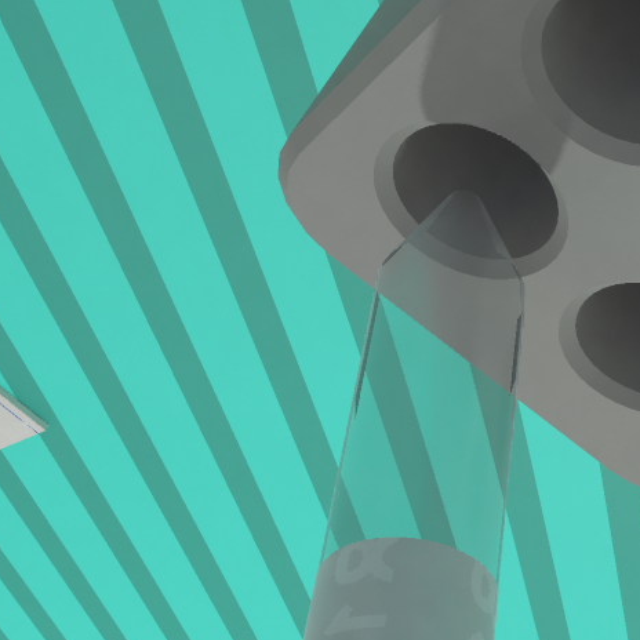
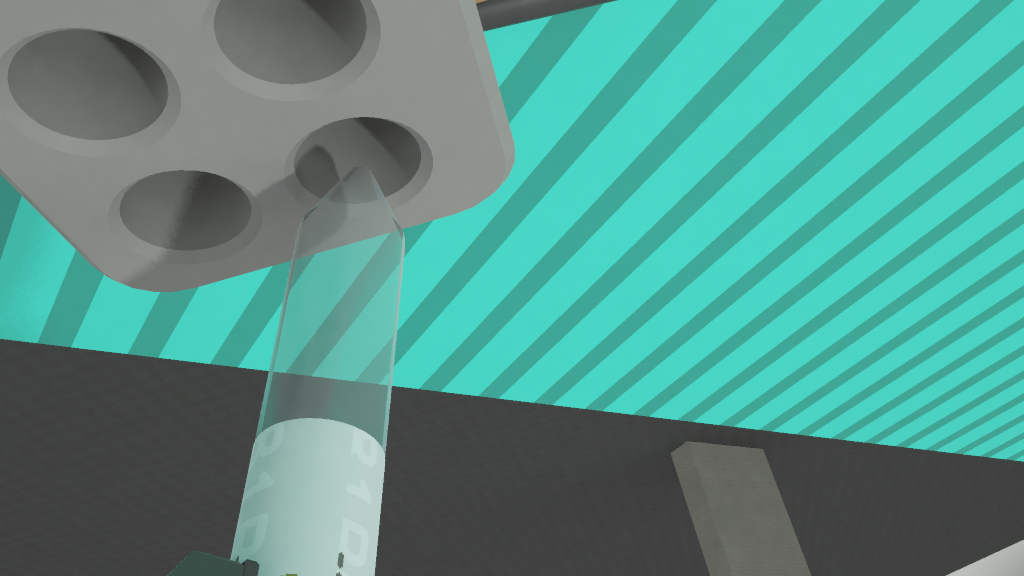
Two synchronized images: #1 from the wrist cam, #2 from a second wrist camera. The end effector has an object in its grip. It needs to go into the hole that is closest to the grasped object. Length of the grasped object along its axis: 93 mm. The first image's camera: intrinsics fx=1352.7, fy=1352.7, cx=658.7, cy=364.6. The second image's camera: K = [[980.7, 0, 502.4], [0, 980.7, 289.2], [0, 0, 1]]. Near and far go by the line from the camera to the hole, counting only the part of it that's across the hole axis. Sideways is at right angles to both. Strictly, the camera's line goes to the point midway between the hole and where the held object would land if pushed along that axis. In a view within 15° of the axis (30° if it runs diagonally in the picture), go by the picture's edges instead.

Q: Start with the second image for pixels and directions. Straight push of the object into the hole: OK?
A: Not yet. Swing the object's rear end 11° right and 8° farther from the camera, pivoting on its tip. Then push it straight in.
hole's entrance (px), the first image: (470, 203)
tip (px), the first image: (464, 203)
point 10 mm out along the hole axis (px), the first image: (436, 268)
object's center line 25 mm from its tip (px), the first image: (437, 385)
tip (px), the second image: (360, 176)
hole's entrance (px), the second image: (359, 170)
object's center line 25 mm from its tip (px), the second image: (341, 308)
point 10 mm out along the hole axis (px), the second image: (368, 225)
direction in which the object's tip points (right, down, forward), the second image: [0.00, -0.74, 0.67]
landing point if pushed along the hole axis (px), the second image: (360, 173)
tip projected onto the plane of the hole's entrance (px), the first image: (466, 199)
